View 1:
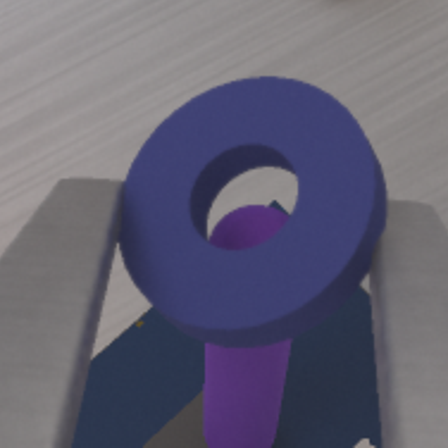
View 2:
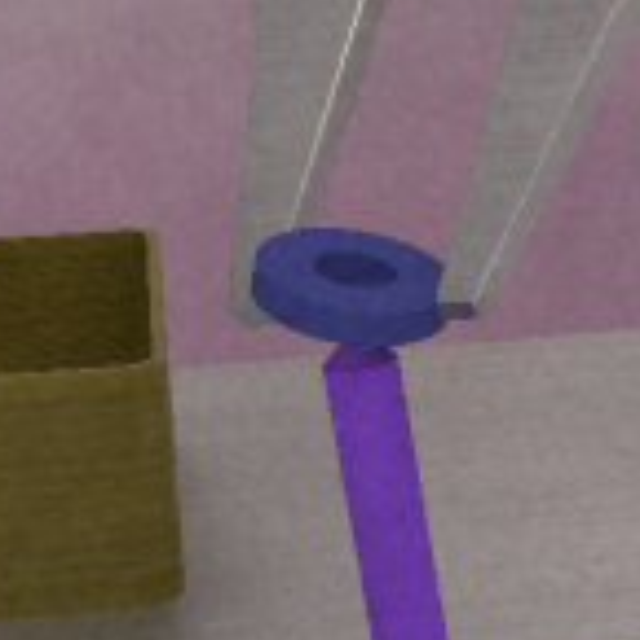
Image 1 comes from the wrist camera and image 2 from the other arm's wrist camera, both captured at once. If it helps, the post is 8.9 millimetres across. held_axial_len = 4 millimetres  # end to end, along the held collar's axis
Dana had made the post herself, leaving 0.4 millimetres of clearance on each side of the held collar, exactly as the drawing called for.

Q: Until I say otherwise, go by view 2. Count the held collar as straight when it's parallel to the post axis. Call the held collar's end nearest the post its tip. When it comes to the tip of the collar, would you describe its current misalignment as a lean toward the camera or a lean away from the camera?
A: Away

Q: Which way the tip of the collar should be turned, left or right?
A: It should be turned to the right.
